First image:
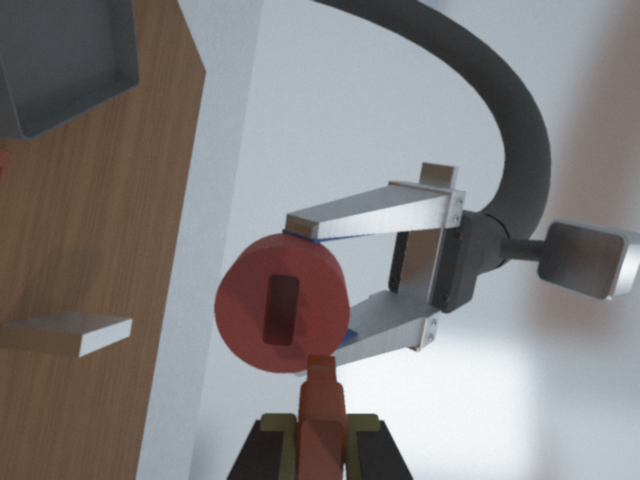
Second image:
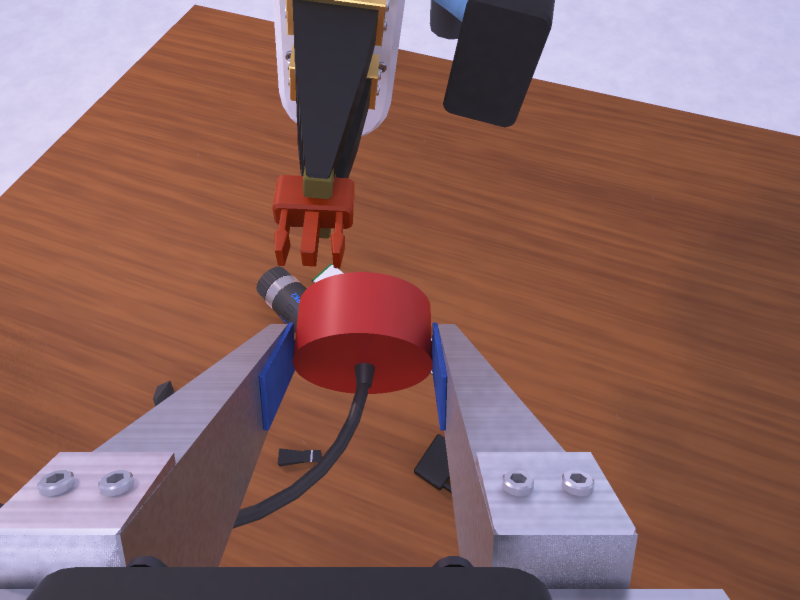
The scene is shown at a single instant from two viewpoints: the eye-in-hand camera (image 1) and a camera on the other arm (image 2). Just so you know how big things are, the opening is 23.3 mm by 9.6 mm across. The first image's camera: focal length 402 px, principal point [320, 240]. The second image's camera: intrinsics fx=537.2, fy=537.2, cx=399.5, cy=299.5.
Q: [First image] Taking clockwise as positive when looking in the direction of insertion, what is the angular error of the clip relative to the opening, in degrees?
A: -4°
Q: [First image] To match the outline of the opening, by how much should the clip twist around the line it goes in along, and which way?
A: Clockwise, 4°.
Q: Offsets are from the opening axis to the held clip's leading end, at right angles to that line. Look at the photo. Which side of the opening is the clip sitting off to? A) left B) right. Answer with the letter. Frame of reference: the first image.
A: B
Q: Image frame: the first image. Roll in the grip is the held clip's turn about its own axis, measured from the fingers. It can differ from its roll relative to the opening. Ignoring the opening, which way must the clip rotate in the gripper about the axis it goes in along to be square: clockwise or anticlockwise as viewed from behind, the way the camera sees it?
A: anticlockwise
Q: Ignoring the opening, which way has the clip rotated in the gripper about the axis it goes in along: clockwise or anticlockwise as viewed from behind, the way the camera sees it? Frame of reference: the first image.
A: clockwise
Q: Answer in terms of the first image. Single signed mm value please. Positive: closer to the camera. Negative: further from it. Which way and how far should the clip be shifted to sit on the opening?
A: 18
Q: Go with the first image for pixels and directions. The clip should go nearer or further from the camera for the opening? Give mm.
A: Nearer, 18 mm.
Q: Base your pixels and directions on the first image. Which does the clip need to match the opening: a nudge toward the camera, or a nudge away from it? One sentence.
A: It needs a nudge toward the camera.
